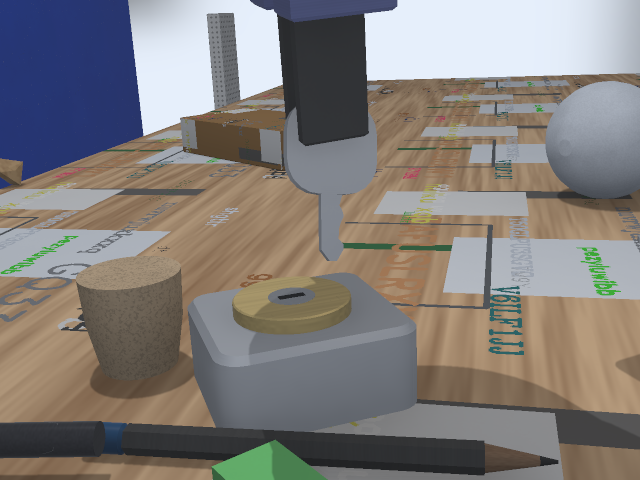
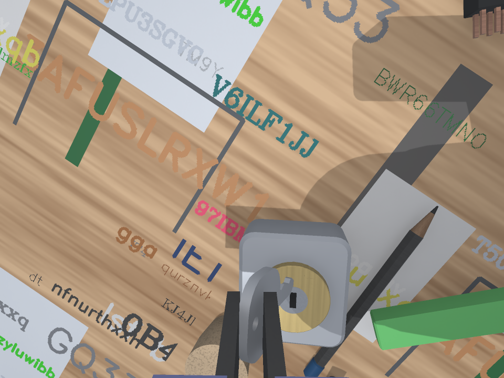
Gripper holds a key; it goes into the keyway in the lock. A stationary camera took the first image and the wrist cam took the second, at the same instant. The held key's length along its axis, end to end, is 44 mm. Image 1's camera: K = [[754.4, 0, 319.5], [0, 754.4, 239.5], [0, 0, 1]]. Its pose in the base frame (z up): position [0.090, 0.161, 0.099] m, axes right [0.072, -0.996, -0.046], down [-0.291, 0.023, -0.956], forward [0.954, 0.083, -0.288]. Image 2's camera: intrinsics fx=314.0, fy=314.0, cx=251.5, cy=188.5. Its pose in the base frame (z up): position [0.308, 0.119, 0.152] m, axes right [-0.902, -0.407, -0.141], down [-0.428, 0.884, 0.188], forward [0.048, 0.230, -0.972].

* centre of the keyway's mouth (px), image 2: (293, 300)
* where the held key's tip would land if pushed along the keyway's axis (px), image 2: (291, 273)
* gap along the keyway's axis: 7.6 mm
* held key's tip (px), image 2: (290, 282)
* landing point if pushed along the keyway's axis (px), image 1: (333, 287)
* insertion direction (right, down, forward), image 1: [0.05, 0.96, 0.29]
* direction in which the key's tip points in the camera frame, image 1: [0.01, 1.00, -0.03]
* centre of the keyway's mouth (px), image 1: (291, 296)
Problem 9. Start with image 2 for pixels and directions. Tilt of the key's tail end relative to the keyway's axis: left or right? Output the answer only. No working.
left
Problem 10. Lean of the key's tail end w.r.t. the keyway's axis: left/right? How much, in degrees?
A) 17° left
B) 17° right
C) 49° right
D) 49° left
A
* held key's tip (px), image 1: (332, 261)
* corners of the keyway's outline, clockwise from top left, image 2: (290, 292), (296, 292), (295, 308), (289, 307)
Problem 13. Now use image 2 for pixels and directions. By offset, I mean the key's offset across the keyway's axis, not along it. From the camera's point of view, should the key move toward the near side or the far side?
Toward the far side.
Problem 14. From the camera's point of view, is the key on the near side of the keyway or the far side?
The near side.
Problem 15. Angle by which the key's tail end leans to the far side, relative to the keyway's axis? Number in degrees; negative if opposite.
-8
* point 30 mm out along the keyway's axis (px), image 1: (284, 186)
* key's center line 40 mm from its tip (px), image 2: (248, 324)
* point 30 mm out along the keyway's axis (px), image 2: (291, 347)
